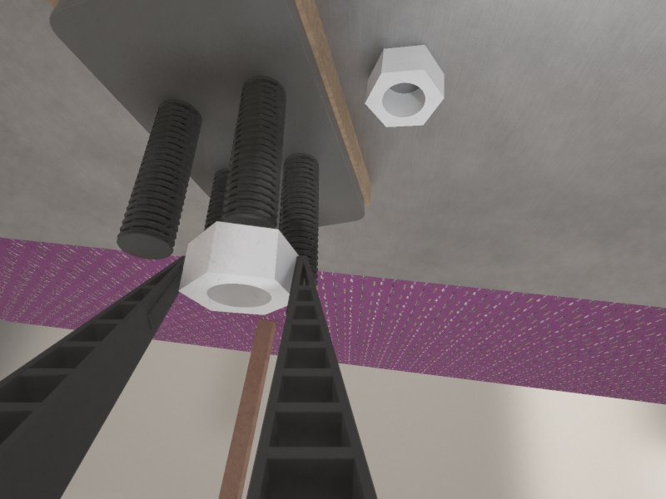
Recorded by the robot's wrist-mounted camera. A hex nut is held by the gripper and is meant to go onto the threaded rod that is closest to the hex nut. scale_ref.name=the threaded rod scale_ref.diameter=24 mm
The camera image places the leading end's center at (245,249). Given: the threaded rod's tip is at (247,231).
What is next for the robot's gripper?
It's lined up and straight, so guide it straight on.
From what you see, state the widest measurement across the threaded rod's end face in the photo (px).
53 px
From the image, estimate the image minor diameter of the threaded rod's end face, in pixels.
27 px
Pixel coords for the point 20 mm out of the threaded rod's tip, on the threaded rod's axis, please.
(242,274)
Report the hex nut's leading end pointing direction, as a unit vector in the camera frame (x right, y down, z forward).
[0.00, -0.87, 0.49]
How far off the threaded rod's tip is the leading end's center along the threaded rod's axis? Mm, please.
9 mm
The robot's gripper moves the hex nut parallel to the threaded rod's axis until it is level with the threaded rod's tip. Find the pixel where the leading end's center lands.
(247,231)
